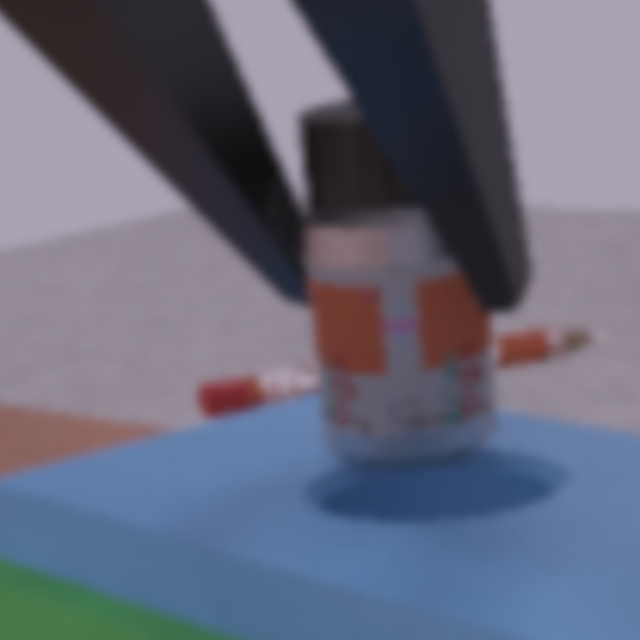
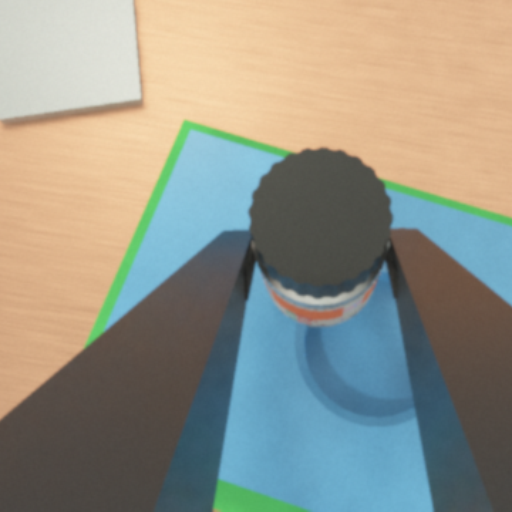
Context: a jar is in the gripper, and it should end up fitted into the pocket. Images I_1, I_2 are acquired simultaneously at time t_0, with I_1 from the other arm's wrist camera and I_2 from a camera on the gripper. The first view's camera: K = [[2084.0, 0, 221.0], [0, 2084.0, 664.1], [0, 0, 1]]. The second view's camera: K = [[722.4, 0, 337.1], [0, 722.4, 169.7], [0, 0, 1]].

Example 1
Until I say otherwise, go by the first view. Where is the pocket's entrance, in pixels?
(434, 484)

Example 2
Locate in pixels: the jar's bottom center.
(411, 446)

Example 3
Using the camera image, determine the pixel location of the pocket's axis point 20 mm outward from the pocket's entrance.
(426, 335)

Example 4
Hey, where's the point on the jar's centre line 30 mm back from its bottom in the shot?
(394, 234)

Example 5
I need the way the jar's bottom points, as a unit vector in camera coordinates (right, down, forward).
[0.11, 0.92, 0.37]

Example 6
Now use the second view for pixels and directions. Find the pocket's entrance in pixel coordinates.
(376, 340)

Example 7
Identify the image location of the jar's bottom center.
(320, 272)

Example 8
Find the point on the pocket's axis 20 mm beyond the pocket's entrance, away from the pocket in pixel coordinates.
(384, 324)

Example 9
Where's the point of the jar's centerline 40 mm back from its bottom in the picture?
(320, 226)

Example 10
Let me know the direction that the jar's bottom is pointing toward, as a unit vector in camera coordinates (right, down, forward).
[-0.02, 0.33, 0.94]

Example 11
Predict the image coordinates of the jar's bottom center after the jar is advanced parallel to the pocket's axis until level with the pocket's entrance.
(320, 273)

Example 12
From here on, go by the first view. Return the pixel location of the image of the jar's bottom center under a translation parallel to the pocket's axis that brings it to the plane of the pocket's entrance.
(411, 450)

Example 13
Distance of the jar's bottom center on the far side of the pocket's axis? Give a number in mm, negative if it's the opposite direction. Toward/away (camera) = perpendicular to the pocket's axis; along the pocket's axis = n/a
19

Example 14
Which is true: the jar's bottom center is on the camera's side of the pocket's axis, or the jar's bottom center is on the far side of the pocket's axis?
far side

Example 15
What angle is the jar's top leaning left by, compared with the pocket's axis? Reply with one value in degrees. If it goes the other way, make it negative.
1

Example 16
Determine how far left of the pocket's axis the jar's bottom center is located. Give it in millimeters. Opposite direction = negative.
3

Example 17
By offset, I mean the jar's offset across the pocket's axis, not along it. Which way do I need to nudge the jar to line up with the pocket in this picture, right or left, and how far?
Right, 3 mm

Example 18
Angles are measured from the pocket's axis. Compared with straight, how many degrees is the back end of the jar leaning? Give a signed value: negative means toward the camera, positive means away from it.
-2°

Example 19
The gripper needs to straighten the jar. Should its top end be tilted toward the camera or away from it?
away

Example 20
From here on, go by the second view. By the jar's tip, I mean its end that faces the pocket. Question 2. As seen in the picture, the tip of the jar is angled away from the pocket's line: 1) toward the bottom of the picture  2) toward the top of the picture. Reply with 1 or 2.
2
